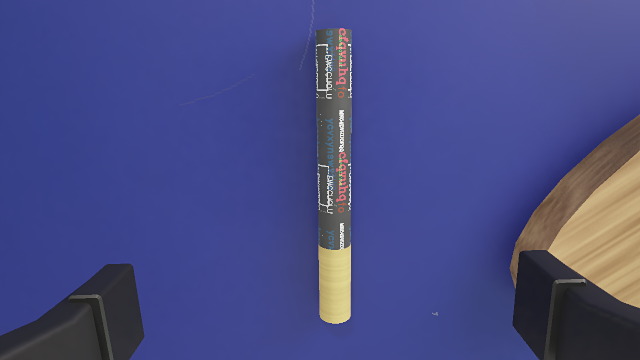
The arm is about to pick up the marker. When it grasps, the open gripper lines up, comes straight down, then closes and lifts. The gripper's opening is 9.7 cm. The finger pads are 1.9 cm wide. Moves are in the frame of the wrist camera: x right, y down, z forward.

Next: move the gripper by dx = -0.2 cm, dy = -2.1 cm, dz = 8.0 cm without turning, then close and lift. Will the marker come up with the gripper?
No.
